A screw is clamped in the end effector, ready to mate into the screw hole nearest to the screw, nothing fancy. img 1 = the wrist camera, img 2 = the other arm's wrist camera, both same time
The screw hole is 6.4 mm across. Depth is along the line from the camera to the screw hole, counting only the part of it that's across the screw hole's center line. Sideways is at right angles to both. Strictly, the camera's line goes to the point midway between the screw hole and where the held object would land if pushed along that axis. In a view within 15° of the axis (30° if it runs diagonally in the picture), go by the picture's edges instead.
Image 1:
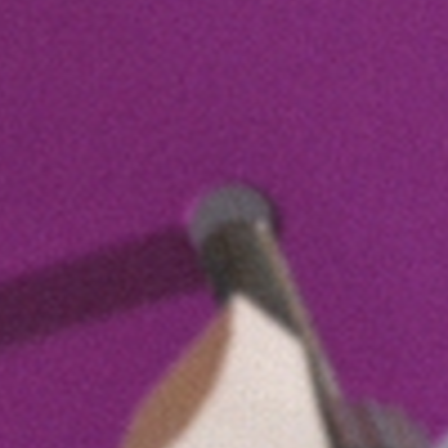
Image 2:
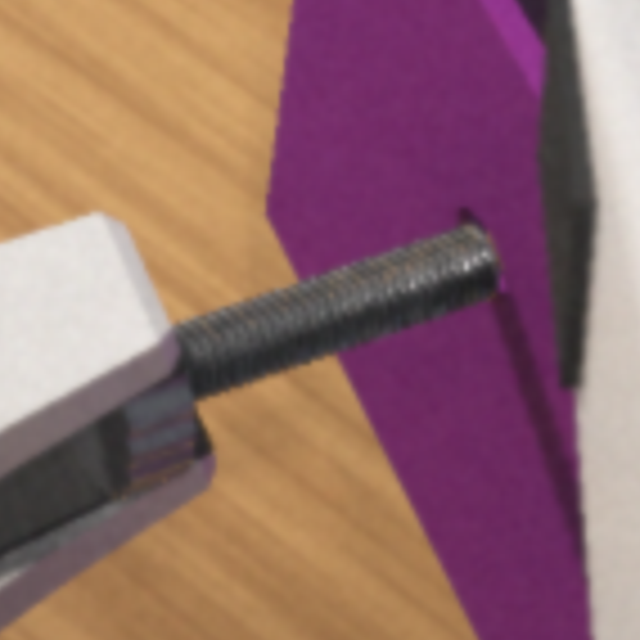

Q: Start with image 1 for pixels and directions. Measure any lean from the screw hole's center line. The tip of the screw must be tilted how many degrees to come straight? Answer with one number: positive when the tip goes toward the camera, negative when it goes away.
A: -8°

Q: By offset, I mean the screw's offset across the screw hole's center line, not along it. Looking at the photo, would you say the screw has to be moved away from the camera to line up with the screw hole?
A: No

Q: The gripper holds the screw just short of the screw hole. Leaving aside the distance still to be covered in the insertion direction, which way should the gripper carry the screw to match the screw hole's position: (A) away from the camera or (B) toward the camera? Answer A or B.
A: B

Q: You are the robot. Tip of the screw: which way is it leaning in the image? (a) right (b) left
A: b
